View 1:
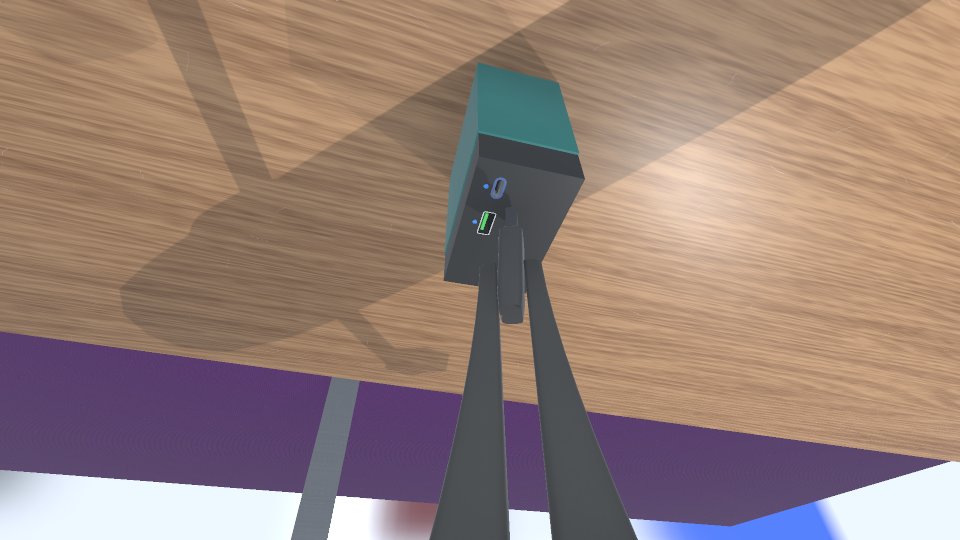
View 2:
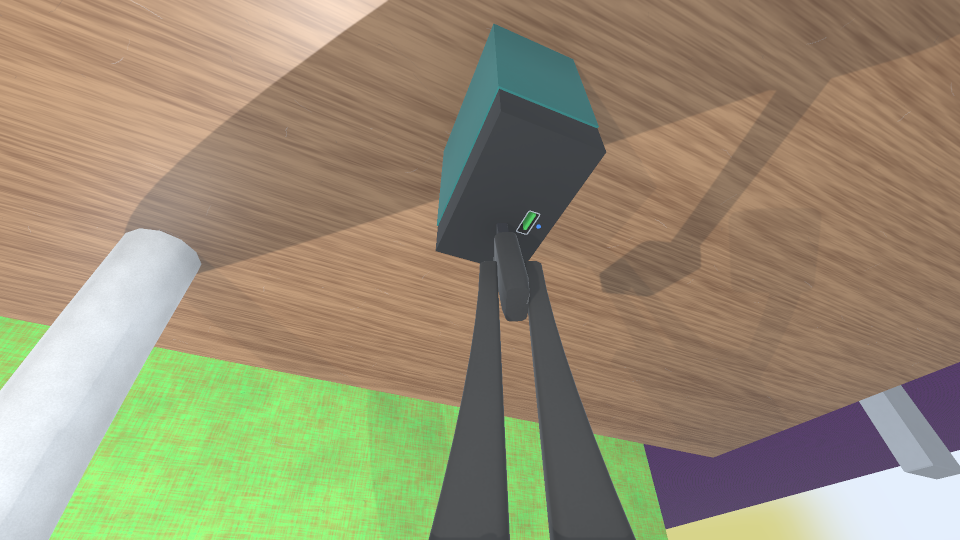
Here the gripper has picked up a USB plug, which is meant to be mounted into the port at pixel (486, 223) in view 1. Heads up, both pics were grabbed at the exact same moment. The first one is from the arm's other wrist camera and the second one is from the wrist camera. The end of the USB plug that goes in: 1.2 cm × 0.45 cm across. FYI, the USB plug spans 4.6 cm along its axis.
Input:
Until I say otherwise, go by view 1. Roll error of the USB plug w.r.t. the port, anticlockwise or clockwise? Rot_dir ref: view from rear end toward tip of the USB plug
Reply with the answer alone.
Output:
Anticlockwise
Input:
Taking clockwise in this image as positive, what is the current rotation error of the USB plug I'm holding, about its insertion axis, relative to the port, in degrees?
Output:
-21.9°
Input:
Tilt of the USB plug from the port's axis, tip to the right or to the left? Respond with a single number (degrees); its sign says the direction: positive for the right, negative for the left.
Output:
3.8
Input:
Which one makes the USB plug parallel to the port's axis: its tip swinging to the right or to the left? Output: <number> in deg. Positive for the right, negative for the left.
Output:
-3.8
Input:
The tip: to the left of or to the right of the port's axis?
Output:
Right
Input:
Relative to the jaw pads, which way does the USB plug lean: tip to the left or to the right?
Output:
Right
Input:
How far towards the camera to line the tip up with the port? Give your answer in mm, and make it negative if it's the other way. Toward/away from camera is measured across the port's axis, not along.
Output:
-5.4
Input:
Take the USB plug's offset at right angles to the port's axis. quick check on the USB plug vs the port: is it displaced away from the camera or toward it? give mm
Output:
toward the camera, 5.4 mm
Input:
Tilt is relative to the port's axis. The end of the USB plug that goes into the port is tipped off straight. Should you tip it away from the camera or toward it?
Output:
away
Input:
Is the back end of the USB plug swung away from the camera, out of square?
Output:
Yes
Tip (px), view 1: (512, 215)
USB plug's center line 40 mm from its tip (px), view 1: (511, 299)
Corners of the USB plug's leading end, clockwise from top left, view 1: (505, 207), (516, 206), (518, 224), (508, 224)
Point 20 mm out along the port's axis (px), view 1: (487, 256)
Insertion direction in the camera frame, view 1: [0.00, -0.74, 0.67]
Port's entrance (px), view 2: (527, 222)
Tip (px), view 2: (501, 234)
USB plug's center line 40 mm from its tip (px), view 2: (514, 293)
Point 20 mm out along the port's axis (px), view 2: (531, 255)
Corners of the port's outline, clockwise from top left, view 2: (529, 211), (539, 214), (526, 234), (516, 231)
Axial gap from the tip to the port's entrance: 2.3 mm
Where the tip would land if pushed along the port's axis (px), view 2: (501, 230)
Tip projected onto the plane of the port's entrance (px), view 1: (511, 212)
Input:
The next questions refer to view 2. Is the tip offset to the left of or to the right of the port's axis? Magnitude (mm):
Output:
Left, 12.1 mm
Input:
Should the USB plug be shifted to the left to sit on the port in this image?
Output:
No
